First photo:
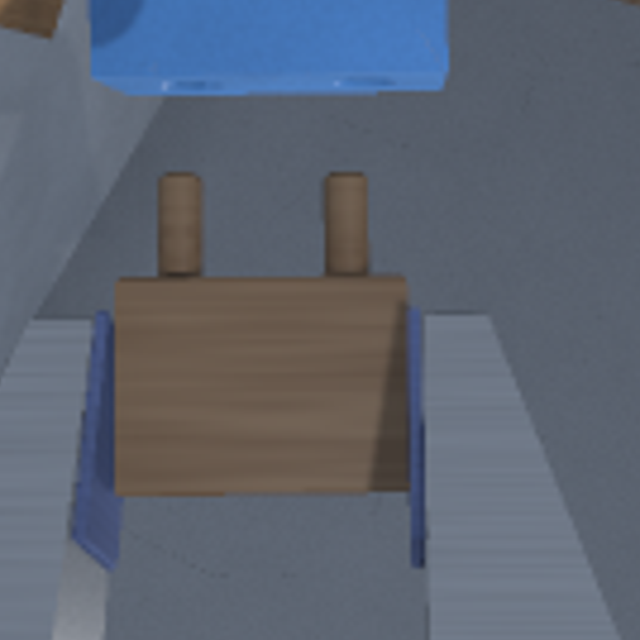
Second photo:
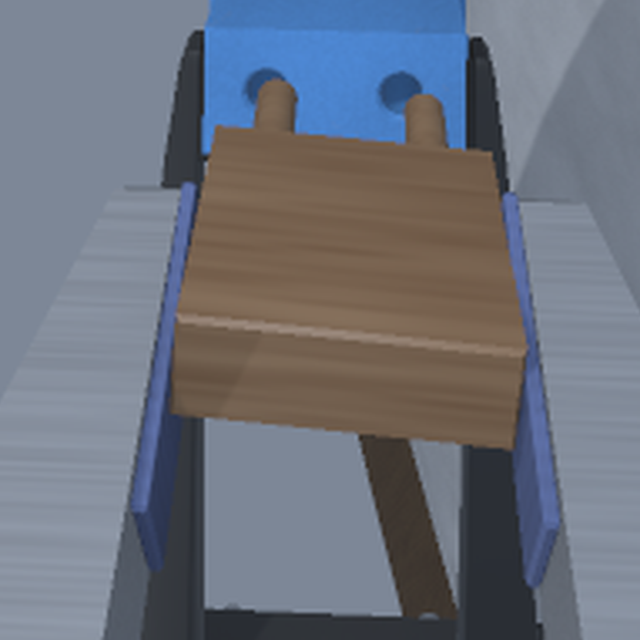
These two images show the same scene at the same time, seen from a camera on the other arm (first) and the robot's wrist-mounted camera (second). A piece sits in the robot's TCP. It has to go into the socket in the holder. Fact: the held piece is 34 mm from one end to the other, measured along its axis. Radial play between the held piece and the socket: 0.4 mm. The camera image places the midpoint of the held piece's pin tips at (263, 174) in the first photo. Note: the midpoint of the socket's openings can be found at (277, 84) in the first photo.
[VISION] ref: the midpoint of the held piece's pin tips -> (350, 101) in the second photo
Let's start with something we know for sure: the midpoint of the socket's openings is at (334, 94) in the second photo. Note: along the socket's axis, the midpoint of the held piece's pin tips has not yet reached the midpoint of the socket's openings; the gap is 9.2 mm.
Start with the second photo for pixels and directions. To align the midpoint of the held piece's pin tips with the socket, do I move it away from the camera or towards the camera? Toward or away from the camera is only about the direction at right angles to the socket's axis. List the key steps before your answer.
The second photo: leading end at (350, 101), socket at (334, 94)
The first photo: leading end at (263, 174), socket at (277, 84)
Let g be the gap along the axis, d the offset away from the second photo's camera, and s the offset to the right in the second photo
s ≈ 2.1 mm
In the second photo it looks 0.6 mm out along the axis: 0.51 g + 0.86 d - 0.01 s = 0.6
In the first photo it looks 9.7 mm out along the axis: 0.99 g - 0.12 d + 0.01 s = 9.7
Solving: g = 9.2 mm, d = -4.7 mm
So: away
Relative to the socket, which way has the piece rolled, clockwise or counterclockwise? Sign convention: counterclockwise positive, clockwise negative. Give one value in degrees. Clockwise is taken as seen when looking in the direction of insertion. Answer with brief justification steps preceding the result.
Across its leading end, its midline runs from (258, 92) to (442, 110)
Matched to the socket, that would run from (258, 98) to (443, 104)
So it's rolled about 4° clockwise
So: -4
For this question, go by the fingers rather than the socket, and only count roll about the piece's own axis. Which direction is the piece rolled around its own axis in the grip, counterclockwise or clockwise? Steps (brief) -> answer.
Across its leading end, its midline runs from (258, 92) to (442, 110)
Square in the fingers, that would run from (258, 98) to (443, 104)
So it's rolled about 4° clockwise
So: clockwise
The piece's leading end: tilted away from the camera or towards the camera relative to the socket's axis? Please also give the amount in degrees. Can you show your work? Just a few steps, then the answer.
Leading end at (350, 101)
30 mm back along its center line: (347, 339)
If it were straight, that would be at (348, 302)
The difference has a component of 38.9 px away from the camera
At about 10.99 px/mm, that's 38.9 / 10.99 = 3.5 mm
Its tail end leans asin(3.5 / 30) = 7° that way, so its leading end points towards the camera
So: towards, 7°
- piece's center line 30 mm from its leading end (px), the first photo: (265, 451)
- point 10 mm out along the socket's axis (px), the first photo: (279, 180)
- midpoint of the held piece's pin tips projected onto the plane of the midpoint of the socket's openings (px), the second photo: (351, 59)
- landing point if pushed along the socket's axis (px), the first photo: (261, 90)
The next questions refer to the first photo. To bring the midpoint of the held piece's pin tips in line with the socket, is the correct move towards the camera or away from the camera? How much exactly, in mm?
towards, 4.9 mm
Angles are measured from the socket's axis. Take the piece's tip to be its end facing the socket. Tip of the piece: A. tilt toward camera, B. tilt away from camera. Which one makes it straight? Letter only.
A
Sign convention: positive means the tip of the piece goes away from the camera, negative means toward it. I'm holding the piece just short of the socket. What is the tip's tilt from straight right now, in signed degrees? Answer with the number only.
7
